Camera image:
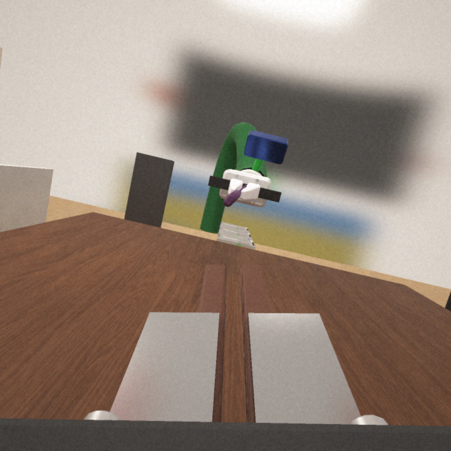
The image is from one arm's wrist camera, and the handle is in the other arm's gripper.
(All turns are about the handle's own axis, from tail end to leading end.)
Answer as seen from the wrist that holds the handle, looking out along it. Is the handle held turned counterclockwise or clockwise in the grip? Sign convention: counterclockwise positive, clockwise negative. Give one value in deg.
27
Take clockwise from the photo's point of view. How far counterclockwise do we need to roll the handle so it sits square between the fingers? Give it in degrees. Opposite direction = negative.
27
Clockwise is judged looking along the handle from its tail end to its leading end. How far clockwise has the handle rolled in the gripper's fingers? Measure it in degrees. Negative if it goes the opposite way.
-27
